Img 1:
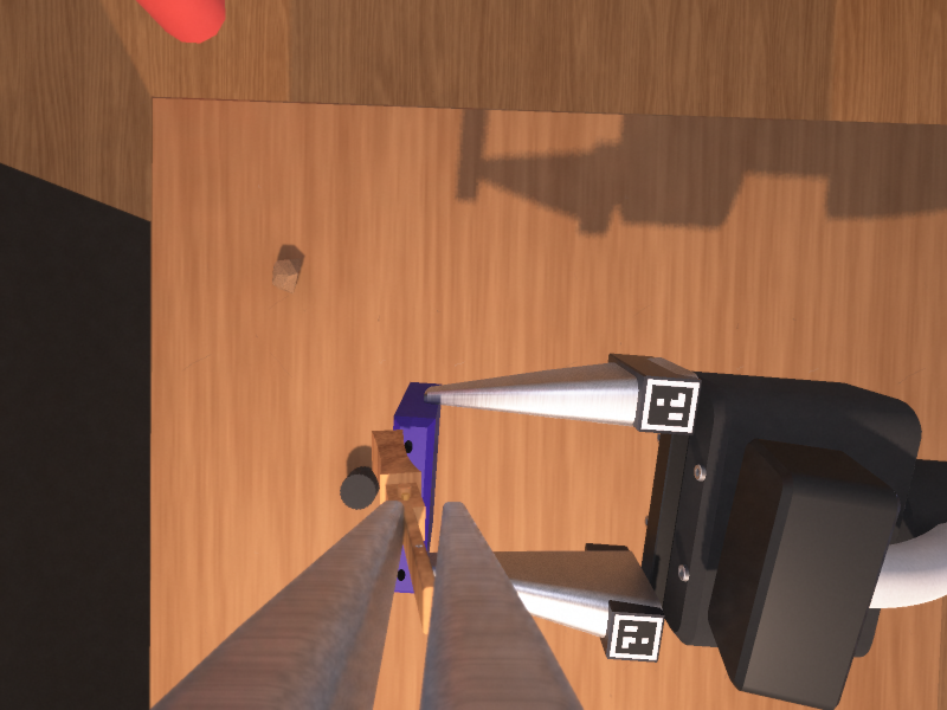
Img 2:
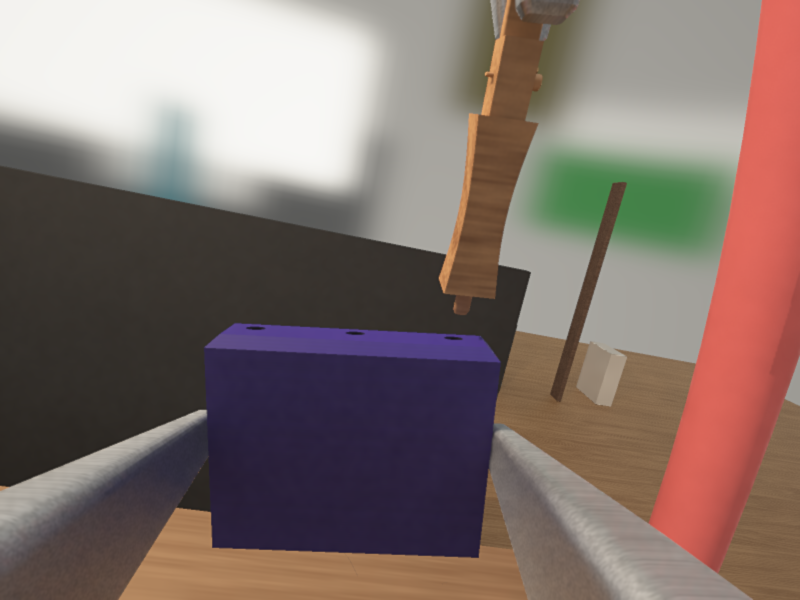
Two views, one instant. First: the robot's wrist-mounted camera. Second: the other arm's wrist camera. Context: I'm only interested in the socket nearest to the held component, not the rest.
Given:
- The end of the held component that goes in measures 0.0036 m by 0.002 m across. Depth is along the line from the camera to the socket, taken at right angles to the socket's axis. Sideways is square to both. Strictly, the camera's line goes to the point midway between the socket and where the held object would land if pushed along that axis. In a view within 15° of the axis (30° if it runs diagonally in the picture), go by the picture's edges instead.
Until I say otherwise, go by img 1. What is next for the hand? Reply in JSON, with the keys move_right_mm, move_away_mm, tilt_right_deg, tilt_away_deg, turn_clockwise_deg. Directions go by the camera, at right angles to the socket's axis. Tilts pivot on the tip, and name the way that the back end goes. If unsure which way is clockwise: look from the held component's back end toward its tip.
{"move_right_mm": 6.4, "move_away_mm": 0.2, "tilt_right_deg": -11, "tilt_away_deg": 8, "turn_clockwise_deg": 3}
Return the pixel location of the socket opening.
[408, 446]
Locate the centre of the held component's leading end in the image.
[385, 443]
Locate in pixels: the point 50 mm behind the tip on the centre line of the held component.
[406, 518]
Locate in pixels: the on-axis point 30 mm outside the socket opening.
[394, 491]
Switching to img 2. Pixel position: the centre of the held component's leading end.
[460, 313]
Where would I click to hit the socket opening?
[453, 338]
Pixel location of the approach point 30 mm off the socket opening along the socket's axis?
[466, 192]
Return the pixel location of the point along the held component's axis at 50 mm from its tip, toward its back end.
[515, 59]
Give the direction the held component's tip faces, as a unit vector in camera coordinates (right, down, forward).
[-0.13, 0.90, 0.42]
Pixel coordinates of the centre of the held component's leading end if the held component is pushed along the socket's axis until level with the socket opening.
[458, 330]
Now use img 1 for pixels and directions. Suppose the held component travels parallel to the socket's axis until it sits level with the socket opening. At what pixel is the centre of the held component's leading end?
[388, 438]
